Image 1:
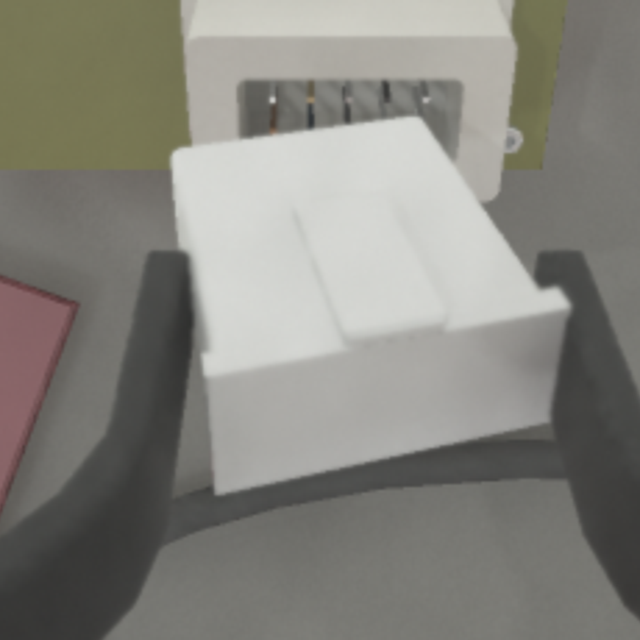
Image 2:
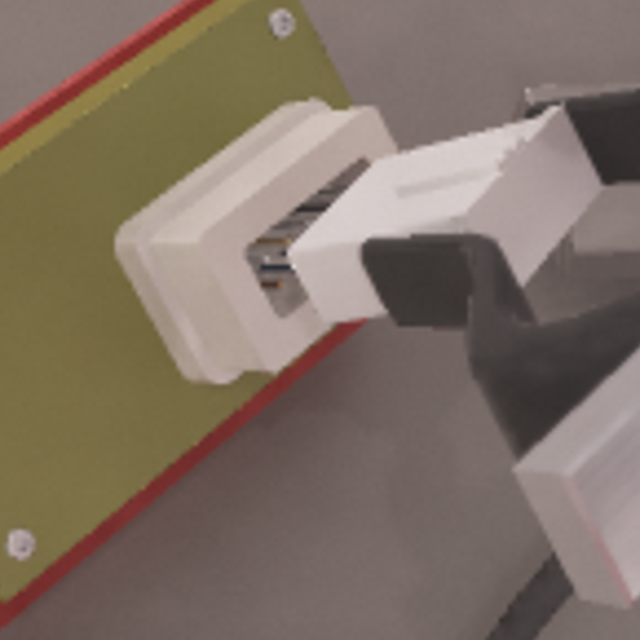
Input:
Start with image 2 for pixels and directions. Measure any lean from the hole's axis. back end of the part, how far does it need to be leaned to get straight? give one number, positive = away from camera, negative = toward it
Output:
-12°
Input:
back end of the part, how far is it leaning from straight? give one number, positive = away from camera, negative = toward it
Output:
+12°
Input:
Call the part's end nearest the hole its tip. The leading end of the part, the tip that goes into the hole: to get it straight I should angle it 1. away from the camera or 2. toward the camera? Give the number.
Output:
1
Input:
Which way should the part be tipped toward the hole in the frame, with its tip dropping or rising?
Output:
rising
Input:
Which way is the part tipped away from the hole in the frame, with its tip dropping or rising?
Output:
dropping
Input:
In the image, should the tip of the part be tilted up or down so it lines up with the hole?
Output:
up
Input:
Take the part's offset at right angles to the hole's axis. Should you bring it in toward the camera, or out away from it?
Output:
Out away from it
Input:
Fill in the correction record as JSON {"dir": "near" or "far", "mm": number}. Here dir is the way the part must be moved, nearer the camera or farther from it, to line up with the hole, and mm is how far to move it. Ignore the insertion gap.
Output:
{"dir": "far", "mm": 5.8}
